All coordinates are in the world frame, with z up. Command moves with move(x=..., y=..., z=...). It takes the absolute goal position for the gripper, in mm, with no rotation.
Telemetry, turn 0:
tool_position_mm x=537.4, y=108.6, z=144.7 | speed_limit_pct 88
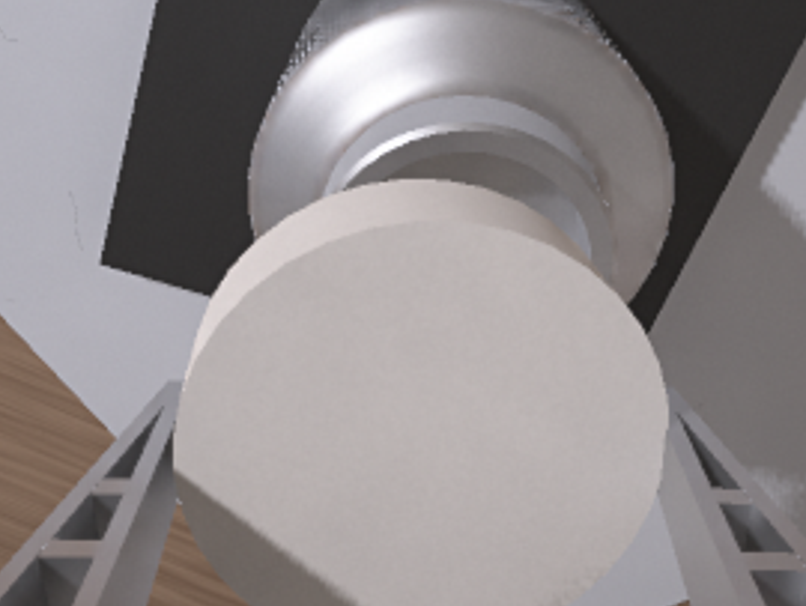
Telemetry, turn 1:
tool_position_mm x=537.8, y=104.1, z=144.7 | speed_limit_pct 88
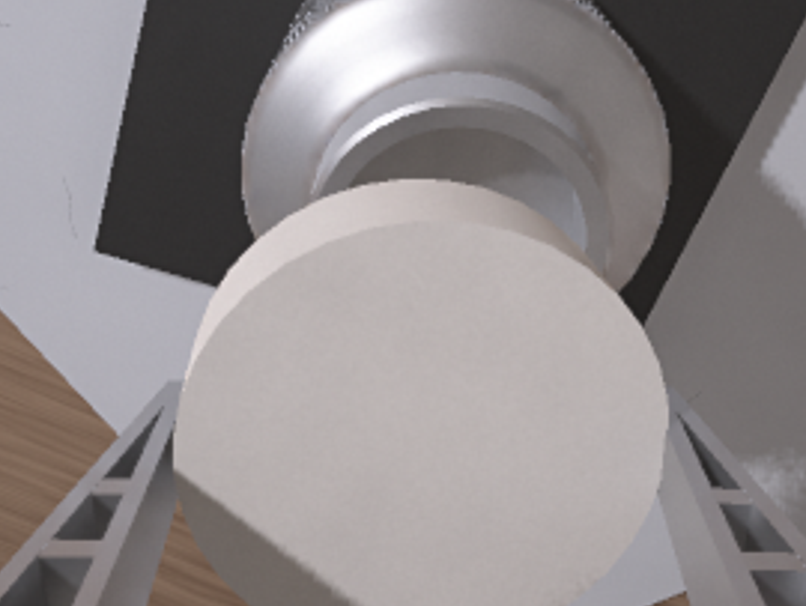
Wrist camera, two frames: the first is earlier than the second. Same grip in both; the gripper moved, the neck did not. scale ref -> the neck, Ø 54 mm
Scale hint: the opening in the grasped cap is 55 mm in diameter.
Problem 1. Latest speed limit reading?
88%
